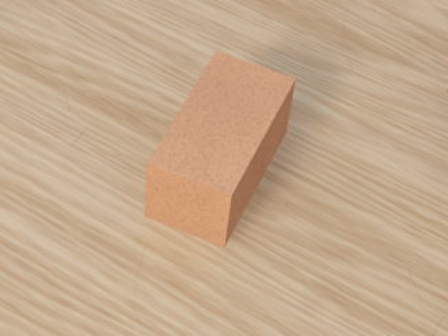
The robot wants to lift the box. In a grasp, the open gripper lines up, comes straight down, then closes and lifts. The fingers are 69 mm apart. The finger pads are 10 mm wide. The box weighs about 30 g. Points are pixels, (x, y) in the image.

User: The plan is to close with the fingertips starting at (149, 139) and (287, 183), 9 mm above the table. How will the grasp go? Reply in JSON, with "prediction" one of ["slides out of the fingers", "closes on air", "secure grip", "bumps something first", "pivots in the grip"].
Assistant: {"prediction": "secure grip"}
